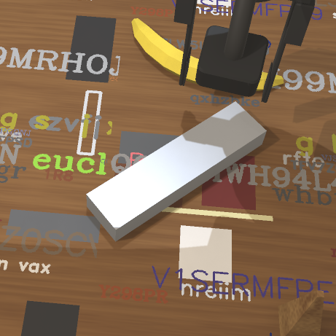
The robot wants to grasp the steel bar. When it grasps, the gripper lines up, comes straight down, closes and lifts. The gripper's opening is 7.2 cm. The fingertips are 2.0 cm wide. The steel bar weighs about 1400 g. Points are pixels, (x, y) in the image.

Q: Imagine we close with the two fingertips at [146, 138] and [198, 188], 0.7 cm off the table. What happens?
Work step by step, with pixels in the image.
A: Way in: clear.
The fingers overlap it by 1.5 cm from their tips.
Width at the pads: 4.3 cm
Once gripped, the pads press on it head-on.
Weight: about 1400 g
Center of mass: [178, 168], 0.1 cm horizontally from the middle of where it's gripped
The pads can hold that.
Answer: It's held firmly, and lifts cleanly.
